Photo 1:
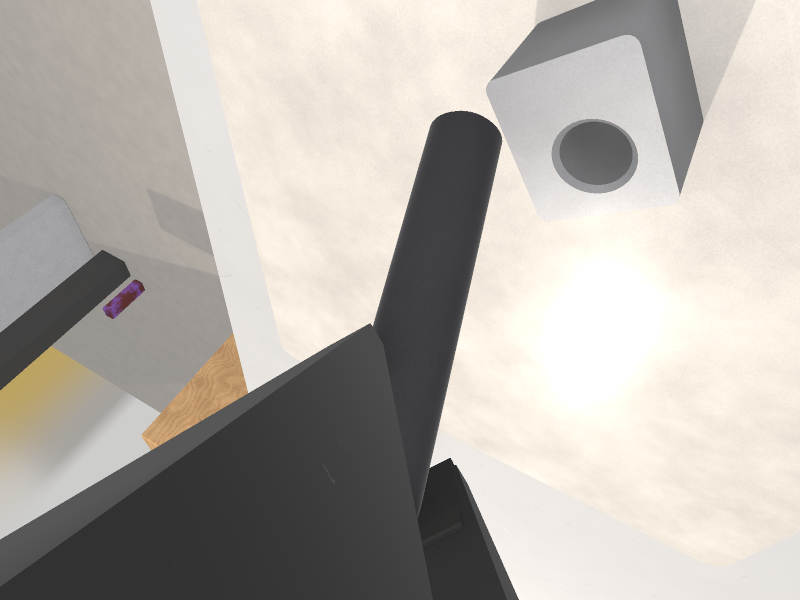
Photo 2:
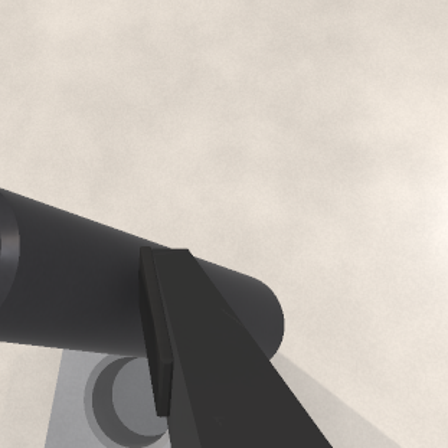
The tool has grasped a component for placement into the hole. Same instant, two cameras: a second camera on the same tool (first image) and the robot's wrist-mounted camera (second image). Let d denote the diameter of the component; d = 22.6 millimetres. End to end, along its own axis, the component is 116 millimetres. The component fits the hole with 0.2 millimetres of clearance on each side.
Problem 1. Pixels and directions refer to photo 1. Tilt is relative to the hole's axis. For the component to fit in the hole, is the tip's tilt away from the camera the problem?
No
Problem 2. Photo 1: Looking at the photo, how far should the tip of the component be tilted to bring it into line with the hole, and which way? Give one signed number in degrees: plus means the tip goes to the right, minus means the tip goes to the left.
17°
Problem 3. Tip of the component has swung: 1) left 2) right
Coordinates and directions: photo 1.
1
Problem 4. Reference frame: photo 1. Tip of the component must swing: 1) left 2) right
2
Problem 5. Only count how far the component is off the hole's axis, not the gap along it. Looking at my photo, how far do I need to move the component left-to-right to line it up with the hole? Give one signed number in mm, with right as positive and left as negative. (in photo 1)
+38 mm
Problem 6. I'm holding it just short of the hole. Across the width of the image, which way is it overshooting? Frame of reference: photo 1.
To the left.
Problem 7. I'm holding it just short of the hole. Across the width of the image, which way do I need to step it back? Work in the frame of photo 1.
To the right.
